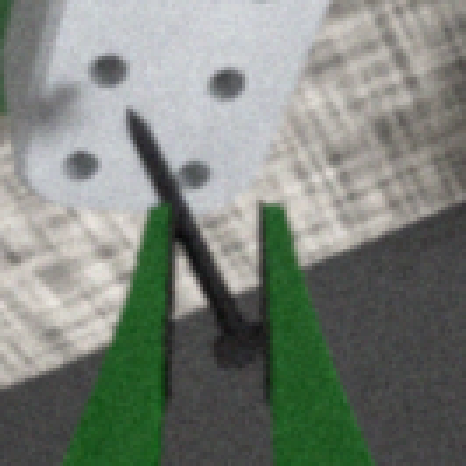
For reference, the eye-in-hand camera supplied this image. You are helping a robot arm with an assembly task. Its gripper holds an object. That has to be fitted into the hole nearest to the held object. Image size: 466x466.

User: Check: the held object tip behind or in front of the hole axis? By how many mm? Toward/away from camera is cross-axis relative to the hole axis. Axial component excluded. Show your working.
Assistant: Tip at (128, 107), hole at (107, 71)
Gap along the axis ≈ 8.3 mm
Pushed straight in, it lands at (120, 73)
Its miss has a component of 5.0 px away from the viewer
Scale that way ≈ 5.28 px/mm
Offset = 5.0 / 5.28 = 0.9 mm
Answer: behind, 0.9 mm
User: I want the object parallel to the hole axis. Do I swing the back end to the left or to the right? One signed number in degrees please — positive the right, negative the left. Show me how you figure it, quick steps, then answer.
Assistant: Tip at (128, 107)
30 mm back along its center line: (196, 252)
If it were straight, that would be at (163, 255)
The difference has a component of 33.3 px to the right
At about 7.88 px/mm, that's 33.3 / 7.88 = 4.2 mm
Its back end leans asin(4.2 / 30) = 8° that way, so its tip points to the left
Answer: -8
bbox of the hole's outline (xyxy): [87, 54, 128, 87]
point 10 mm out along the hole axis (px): (117, 112)
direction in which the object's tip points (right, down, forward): [-0.34, -0.70, 0.64]
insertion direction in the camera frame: [-0.20, -0.71, 0.68]
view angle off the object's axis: 43°
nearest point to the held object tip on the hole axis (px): (115, 105)
